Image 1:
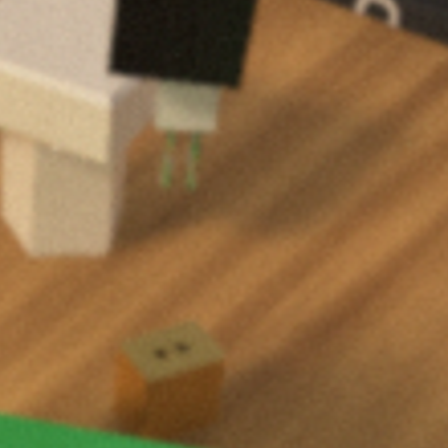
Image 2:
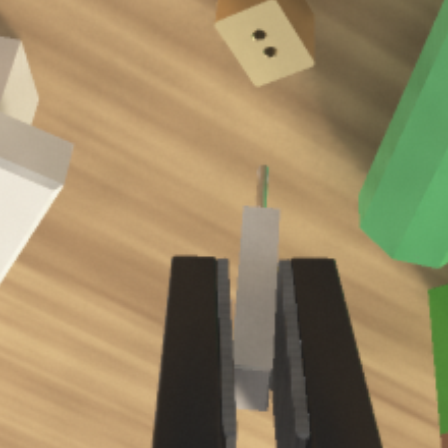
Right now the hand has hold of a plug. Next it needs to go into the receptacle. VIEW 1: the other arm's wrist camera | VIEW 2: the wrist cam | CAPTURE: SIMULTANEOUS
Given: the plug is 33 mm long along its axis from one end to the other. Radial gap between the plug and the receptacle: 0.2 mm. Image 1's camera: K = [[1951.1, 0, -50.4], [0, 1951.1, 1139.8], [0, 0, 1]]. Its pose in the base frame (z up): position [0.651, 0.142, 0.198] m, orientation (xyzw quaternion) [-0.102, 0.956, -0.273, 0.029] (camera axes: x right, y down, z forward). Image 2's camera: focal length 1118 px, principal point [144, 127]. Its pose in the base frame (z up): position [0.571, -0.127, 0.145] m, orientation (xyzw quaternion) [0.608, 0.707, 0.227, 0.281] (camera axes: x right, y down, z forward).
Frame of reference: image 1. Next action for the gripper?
Turn the plug 31 degrees counterclockwise, as seen from its rear end. Shift the plug 1.6 mm right and 1.0 mm away from the camera. Then guide it straight in.
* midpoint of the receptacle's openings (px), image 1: [172, 349]
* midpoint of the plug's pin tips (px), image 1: [178, 185]
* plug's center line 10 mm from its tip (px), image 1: [186, 114]
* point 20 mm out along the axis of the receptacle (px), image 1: [185, 226]
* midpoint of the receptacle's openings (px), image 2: [264, 44]
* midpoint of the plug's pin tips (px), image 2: [262, 178]
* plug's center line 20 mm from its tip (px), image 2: [255, 295]
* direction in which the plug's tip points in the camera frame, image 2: [0.12, -0.66, 0.74]
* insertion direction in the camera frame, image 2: [0.12, -0.66, 0.74]
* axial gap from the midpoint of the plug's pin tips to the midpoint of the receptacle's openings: 26.7 mm
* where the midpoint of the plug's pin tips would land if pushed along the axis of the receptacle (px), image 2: [270, 53]
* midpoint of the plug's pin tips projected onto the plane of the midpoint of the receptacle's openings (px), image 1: [160, 353]
